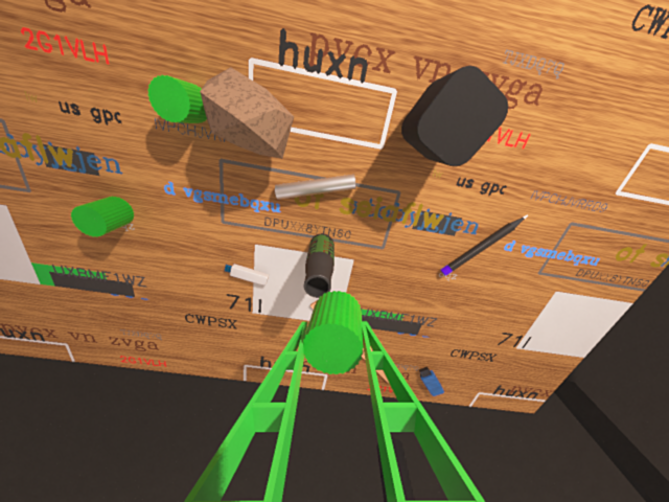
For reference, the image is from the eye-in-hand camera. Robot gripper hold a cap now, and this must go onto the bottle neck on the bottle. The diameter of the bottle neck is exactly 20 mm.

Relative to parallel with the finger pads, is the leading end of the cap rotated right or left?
right

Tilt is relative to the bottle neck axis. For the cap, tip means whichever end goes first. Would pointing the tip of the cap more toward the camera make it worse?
No

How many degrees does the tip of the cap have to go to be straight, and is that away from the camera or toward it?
9°, toward the camera

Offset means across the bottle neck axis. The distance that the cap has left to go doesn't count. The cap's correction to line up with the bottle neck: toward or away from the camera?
Away

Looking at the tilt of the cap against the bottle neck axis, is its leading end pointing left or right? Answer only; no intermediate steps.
right

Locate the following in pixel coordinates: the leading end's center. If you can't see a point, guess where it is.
(337, 312)

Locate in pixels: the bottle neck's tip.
(317, 287)

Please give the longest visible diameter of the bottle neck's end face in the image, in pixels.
28

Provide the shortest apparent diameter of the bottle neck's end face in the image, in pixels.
23

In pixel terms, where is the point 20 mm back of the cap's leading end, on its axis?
(334, 334)

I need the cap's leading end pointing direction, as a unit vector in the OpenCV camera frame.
[0.08, -0.29, 0.95]

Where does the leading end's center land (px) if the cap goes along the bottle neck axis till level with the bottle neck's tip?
(336, 274)
